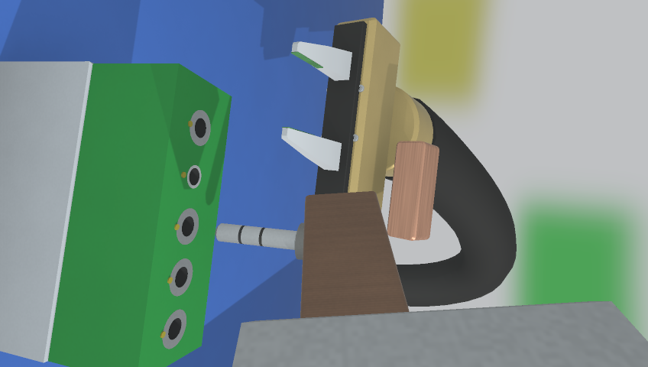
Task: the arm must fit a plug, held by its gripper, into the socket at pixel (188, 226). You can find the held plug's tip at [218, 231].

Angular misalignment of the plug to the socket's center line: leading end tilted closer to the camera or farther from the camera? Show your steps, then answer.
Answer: If it were straight, the plug would be seen about 60° from end-on
It's seen about 63° from end-on
Its back end leans 63 - 60 = 3° farther from the camera, so its leading end points closer to the camera
=> Closer
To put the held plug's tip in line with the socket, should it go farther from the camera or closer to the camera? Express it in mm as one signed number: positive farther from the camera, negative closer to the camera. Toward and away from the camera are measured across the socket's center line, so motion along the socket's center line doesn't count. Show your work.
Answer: Leading end at [218, 231], socket at [188, 226]
Gap along the axis ≈ 6.6 mm
Pushed straight in, it lands at [201, 229]
Its miss has a component of 14.3 px farther from the camera
Scale that way ≈ 1.64 px/mm
Offset = 14.3 / 1.64 = 8.7 mm
=> -8.7
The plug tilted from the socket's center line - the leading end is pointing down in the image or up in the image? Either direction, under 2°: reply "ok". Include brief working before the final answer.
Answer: Leading end at [218, 231]
30 mm back along its center line: [299, 240]
If it were straight, that would be at [298, 242]
The difference has a component of 1.6 px up in the image
At about 3.03 px/mm, that's 1.6 / 3.03 = 0.5 mm
Its back end leans asin(0.5 / 30) = 1° that way, so its leading end points down in the image
=> ok
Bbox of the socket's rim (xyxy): [181, 216, 194, 236]
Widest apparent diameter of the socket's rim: 21 px
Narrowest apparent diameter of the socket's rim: 12 px
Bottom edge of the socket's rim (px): [186, 236]
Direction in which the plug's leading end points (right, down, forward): [-0.98, -0.07, 0.21]
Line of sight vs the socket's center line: 56°
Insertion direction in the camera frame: [-0.96, -0.08, 0.26]
